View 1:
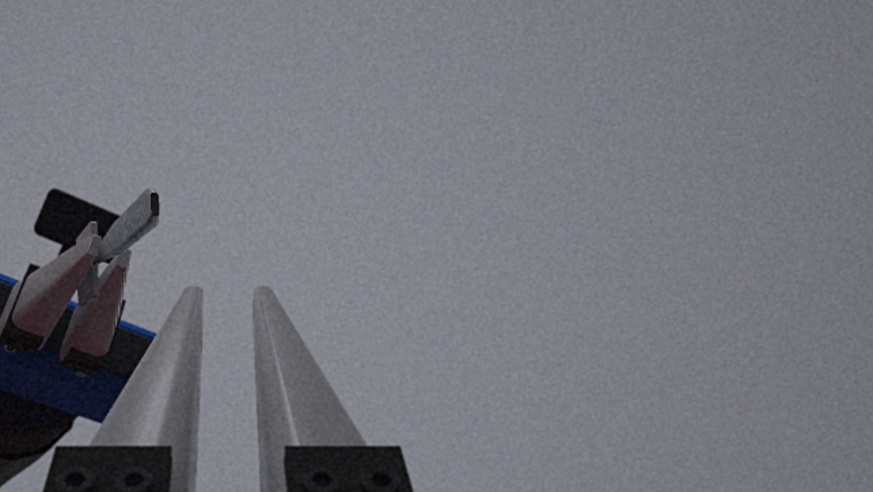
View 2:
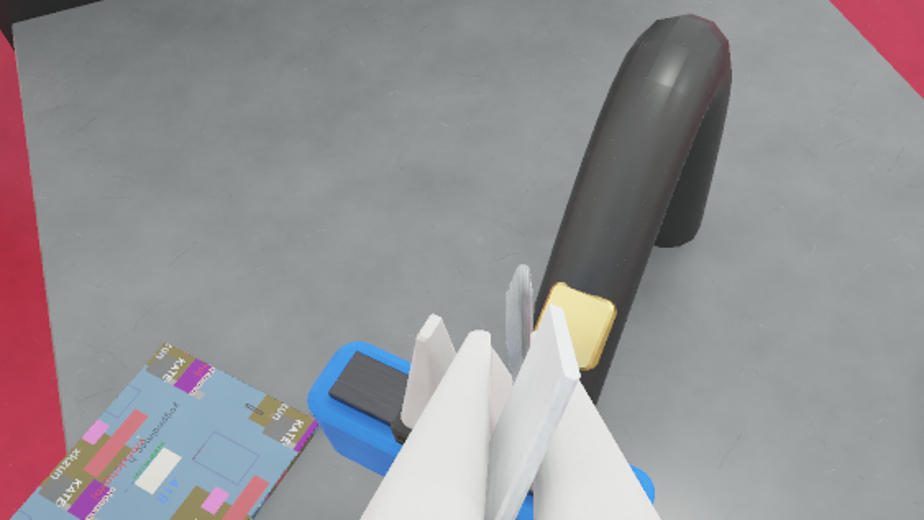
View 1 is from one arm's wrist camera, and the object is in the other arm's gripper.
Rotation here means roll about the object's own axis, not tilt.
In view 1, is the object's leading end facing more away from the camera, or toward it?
toward
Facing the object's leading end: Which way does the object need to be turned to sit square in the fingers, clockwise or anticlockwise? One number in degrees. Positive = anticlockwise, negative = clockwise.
-22.6
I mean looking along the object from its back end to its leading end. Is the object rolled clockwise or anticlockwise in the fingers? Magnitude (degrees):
clockwise, 22.6 degrees
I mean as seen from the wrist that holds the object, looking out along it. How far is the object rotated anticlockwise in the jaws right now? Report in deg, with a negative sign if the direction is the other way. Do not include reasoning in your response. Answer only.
-22.6
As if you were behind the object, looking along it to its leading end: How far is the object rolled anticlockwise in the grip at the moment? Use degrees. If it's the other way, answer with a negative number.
-22.6
